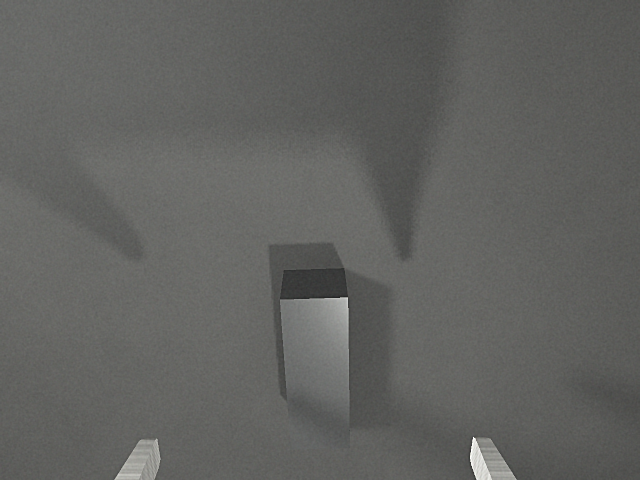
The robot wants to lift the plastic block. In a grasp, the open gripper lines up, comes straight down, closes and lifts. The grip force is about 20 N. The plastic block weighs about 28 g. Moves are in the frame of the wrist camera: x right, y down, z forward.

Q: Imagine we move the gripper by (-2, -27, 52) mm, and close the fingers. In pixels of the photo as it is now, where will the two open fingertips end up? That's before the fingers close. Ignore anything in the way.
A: (198, 315) and (422, 314)

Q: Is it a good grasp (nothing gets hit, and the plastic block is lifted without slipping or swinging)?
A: Yes.

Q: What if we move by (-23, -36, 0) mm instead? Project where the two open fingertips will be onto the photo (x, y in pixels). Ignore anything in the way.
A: (72, 311) and (386, 310)

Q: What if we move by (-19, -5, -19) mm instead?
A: (45, 461) and (411, 459)

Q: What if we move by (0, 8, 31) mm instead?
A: (189, 432) and (442, 431)

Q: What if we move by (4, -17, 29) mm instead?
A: (199, 358) and (455, 358)

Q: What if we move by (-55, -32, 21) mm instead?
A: (2, 316) and (272, 316)

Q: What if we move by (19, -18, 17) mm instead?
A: (240, 365) and (516, 364)
